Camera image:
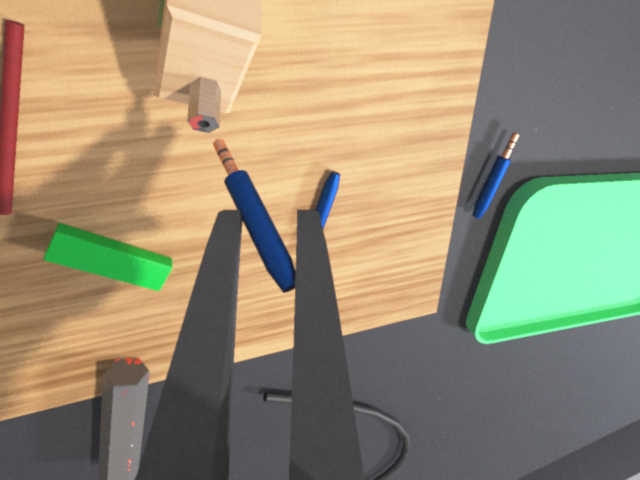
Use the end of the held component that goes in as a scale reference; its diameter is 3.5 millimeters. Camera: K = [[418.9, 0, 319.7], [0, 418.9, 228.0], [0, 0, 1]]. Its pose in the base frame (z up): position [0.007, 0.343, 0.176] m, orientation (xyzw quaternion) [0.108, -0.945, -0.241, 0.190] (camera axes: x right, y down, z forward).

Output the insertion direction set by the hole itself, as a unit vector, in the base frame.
[0.00, -0.63, -0.78]
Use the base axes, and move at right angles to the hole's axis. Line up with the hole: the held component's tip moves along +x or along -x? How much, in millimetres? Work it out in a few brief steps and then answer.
Move right ≈ -4.4 mm, along [-0.99, -0.13, 0.11]
Move farther from the camera ≈ 2.4 mm, along [-0.17, 0.76, -0.62]
x: -4.4 × -0.99 + 2.4 × -0.17 = 3.9 mm
So: 3.9 mm +x
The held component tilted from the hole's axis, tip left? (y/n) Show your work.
Tip at (217, 141)
50 mm back along its center line: (290, 287)
If it were straight, that would be at (210, 309)
The difference has a component of 77.6 px right
At about 3.95 px/mm, that's 77.6 / 3.95 = 19.6 mm
Its back end leans asin(19.6 / 50) = 23° that way, so its tip points left
So: yes
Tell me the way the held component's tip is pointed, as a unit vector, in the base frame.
[0.36, -0.43, -0.83]
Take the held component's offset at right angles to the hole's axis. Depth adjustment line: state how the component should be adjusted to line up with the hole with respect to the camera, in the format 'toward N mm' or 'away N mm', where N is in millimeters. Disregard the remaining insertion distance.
away 2.4 mm
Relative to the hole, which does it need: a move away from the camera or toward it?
away
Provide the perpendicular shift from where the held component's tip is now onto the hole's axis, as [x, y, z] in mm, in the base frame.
[3.9, 2.4, -2.0]
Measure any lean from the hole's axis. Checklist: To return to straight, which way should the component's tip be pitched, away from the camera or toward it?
The tip should be pitched 8° toward the camera.
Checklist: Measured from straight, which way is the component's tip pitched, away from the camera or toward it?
The tip is pitched 8° away from the camera.
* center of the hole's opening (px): (203, 123)
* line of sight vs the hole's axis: 55°
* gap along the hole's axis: 7.3 mm
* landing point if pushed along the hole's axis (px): (218, 121)
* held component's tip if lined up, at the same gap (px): (202, 144)
